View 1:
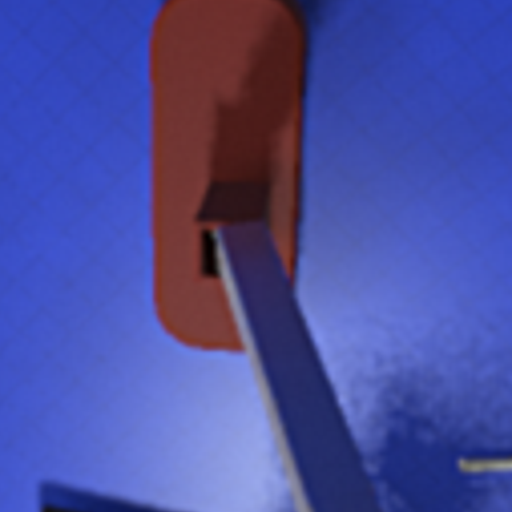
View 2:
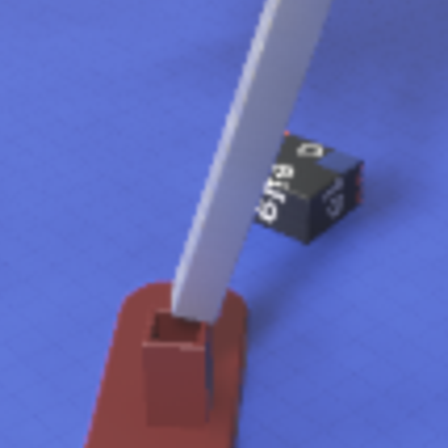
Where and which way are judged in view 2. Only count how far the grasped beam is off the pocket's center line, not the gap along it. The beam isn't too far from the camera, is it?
Yes, it is.
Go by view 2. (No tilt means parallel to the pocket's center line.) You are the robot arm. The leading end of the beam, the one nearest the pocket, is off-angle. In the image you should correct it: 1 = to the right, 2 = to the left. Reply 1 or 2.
1
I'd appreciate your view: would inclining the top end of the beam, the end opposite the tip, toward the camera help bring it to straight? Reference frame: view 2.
No
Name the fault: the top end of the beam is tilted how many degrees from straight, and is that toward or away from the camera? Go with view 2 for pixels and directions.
8.4 degrees toward the camera
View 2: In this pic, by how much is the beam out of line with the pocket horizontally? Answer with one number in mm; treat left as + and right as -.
-4.0 mm
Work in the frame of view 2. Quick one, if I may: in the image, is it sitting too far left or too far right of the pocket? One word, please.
right
